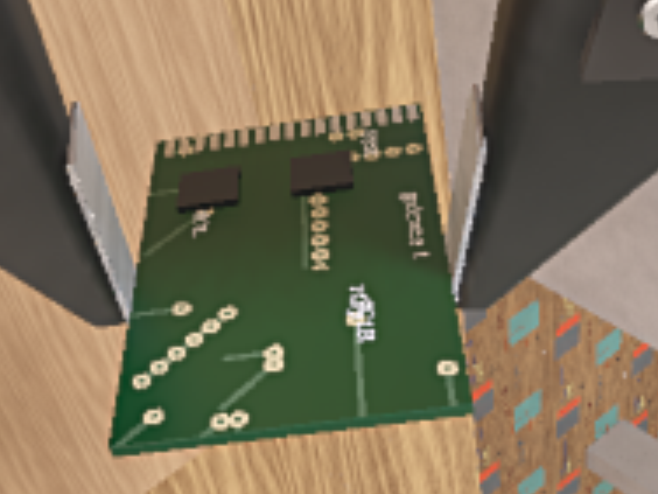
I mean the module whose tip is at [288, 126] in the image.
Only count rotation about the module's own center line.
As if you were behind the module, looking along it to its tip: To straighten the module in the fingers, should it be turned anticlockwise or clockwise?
Clockwise

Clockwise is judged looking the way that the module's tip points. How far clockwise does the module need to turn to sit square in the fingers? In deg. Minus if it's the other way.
+7

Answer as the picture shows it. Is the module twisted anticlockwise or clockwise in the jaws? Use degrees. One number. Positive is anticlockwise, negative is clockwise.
+7

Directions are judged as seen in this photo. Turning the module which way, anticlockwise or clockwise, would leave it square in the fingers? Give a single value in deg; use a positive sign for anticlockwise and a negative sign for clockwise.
-7
